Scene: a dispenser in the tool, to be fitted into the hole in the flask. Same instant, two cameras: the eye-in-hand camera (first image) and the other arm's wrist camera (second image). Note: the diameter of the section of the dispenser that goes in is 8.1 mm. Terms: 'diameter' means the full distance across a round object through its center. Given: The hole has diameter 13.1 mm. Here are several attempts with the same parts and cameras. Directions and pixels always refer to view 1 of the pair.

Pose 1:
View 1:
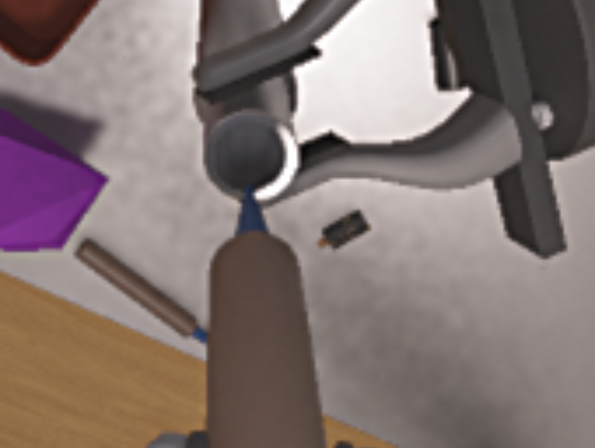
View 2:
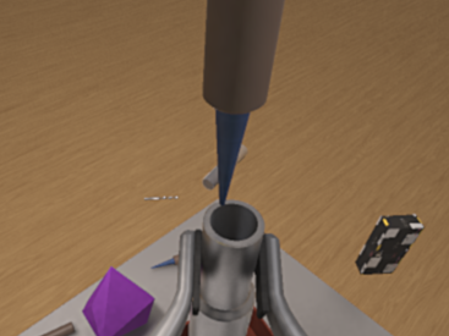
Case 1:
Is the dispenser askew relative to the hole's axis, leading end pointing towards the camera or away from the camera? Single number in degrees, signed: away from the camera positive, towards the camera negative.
0
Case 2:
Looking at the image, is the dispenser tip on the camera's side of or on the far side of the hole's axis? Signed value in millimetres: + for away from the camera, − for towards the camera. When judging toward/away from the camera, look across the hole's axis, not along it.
3.9
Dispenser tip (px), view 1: [249, 189]
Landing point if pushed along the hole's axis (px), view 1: [248, 178]

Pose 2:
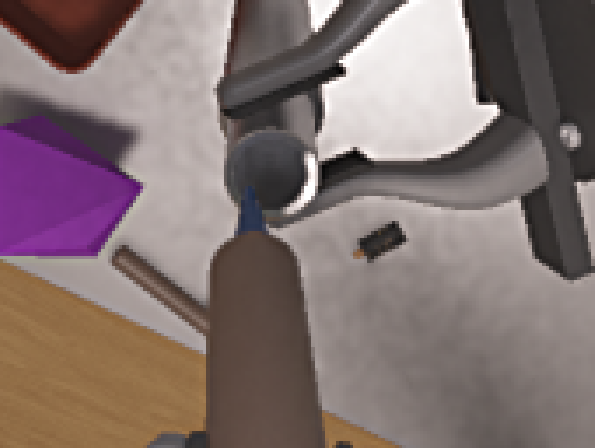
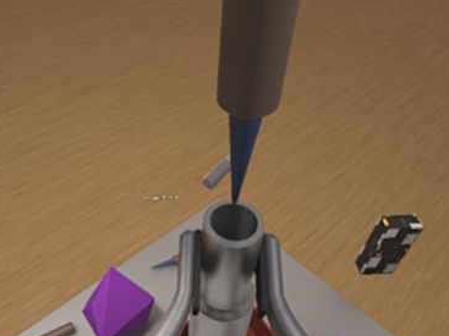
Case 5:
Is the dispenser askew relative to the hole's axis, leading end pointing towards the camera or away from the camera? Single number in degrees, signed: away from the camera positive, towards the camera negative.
0
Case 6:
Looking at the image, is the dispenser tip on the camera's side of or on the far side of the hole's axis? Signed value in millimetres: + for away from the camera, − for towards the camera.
1.3
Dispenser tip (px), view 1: [249, 189]
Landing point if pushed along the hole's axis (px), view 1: [249, 181]

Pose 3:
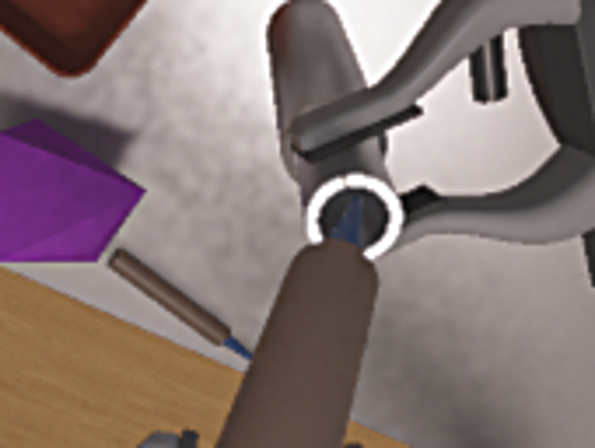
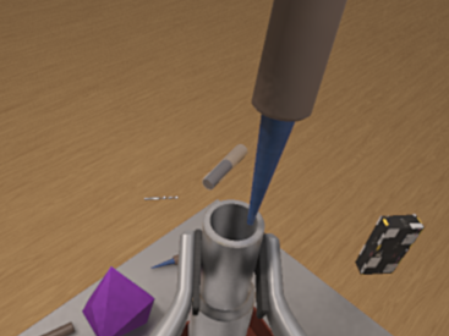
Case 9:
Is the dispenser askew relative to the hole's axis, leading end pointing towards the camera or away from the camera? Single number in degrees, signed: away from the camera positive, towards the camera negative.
5
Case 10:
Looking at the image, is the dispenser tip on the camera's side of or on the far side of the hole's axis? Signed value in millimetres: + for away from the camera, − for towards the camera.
-4.1
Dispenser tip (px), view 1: [358, 200]
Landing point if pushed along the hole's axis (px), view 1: [357, 196]
